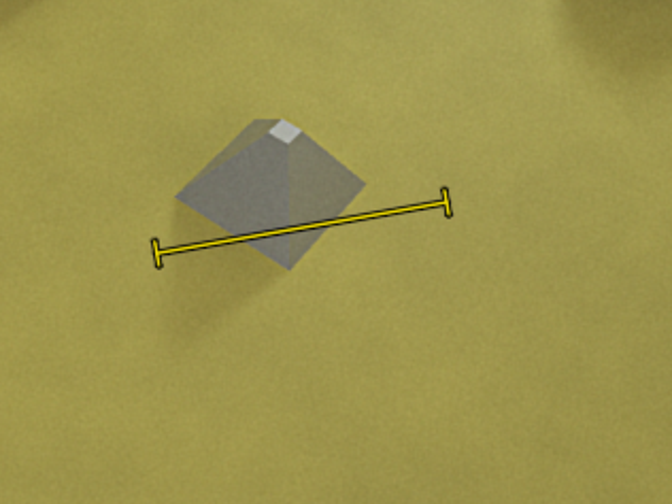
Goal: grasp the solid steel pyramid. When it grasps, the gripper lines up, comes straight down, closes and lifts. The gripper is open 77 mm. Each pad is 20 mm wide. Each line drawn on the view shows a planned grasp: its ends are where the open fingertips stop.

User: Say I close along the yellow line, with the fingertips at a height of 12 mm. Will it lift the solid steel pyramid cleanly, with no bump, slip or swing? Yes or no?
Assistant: No
